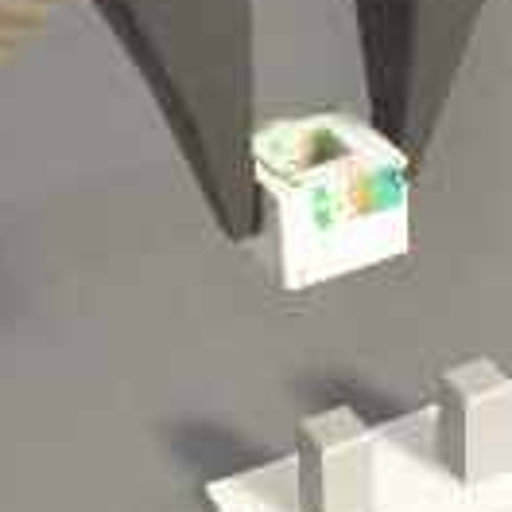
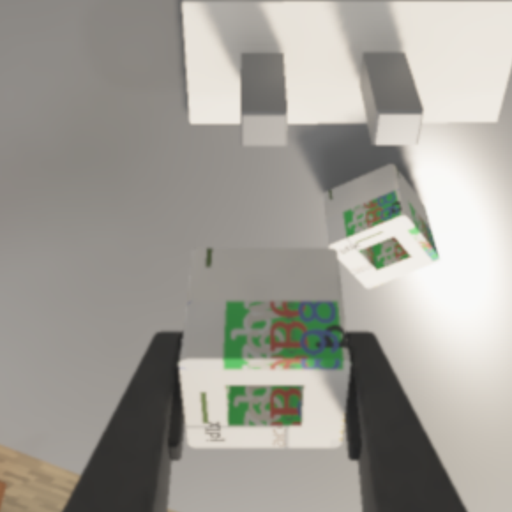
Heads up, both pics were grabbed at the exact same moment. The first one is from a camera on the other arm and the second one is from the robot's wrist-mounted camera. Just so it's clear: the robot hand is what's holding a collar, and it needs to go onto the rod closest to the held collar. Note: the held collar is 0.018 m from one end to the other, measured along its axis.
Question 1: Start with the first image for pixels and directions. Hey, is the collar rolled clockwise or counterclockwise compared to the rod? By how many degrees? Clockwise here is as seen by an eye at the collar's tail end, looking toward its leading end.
Counterclockwise, 1°

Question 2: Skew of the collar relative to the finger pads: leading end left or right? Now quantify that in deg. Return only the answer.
0°

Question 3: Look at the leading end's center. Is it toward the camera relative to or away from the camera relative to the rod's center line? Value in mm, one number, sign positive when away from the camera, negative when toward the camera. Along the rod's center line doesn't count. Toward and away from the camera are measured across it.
2.2

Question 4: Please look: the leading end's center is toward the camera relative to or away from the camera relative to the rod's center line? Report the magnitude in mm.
Away, 2.2 mm
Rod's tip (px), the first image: [334, 427]
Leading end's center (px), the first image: [317, 239]
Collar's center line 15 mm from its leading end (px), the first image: [312, 165]
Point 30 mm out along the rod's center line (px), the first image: [330, 296]
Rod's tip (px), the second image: [263, 130]
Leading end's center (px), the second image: [264, 292]
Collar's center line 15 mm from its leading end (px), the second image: [264, 383]
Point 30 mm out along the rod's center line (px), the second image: [266, 247]
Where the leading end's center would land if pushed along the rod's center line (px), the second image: [261, 121]
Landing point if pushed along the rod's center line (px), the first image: [325, 420]
